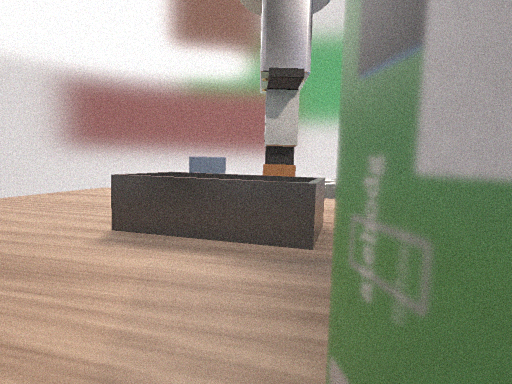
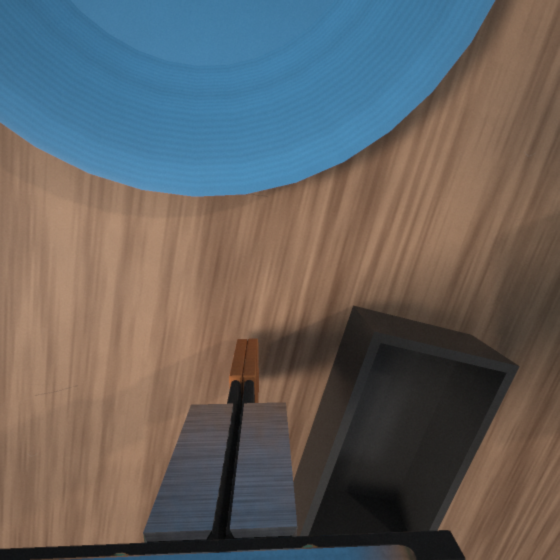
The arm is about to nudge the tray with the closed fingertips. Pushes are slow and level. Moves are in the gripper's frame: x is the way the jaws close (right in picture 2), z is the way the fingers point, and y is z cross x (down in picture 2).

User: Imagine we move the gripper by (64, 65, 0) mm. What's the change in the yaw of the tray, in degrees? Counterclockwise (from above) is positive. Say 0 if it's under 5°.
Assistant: 34

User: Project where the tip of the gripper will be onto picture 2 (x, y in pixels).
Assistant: (370, 468)

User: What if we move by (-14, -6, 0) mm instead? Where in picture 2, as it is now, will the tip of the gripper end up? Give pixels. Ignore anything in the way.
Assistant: (217, 352)

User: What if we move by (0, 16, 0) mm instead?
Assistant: (248, 391)

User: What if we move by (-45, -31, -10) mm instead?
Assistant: (138, 311)

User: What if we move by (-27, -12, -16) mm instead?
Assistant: (179, 357)

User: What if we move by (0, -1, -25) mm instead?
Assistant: (244, 391)

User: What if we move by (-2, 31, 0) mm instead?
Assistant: (245, 418)
